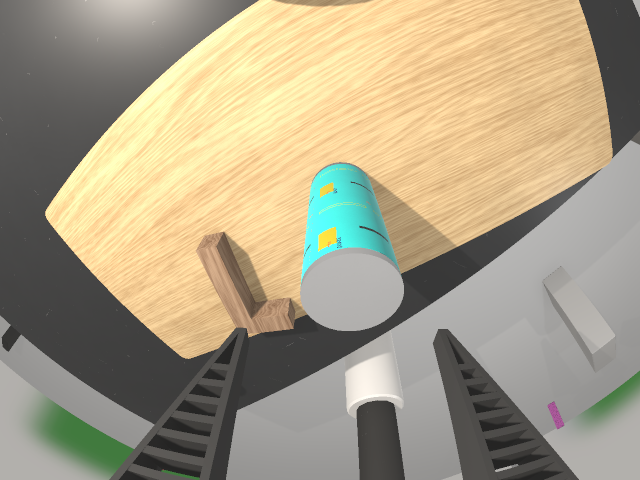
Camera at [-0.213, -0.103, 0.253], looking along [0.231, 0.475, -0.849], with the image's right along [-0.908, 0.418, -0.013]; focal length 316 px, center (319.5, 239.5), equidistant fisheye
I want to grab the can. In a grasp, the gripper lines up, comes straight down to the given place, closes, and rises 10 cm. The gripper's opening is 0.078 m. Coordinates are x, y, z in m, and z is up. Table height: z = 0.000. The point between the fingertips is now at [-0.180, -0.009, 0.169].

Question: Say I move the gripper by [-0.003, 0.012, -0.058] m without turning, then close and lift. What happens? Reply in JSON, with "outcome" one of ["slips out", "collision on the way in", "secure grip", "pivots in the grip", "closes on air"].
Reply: {"outcome": "secure grip"}

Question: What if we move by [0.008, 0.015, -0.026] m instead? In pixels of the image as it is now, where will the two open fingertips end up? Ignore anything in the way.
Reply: [259, 318] and [412, 320]

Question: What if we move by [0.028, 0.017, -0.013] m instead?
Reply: [226, 349] and [381, 354]
